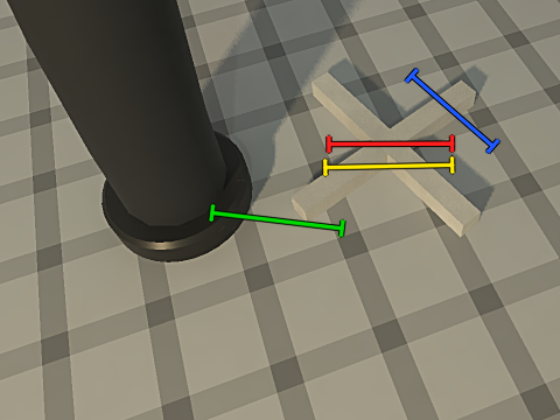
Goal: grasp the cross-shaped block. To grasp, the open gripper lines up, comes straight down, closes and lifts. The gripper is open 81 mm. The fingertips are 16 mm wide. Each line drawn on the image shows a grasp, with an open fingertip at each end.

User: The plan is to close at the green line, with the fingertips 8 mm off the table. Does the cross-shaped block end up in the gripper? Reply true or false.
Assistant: false
